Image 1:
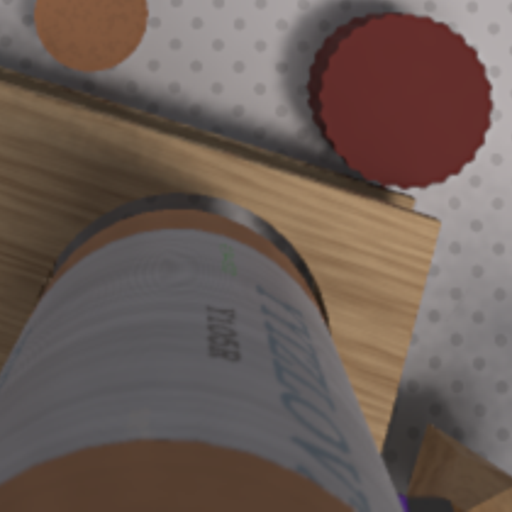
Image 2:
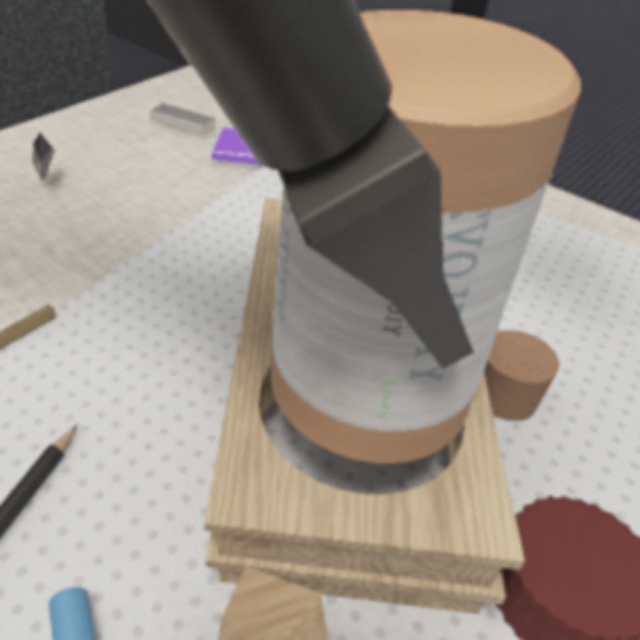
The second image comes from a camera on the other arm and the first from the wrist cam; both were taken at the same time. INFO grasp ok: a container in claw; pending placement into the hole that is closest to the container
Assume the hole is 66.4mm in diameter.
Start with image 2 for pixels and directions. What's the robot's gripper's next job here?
It's lined up and straight, so push it straight in.
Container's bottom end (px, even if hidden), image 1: [177, 362]
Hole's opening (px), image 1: [179, 349]
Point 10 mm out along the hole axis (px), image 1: [178, 372]
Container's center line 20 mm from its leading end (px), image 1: [175, 415]
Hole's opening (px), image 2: [360, 403]
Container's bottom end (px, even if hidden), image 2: [368, 382]
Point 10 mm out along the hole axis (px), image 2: [364, 383]
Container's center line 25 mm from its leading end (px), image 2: [379, 325]
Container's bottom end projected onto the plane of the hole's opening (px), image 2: [364, 402]
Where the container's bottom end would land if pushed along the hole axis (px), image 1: [178, 342]
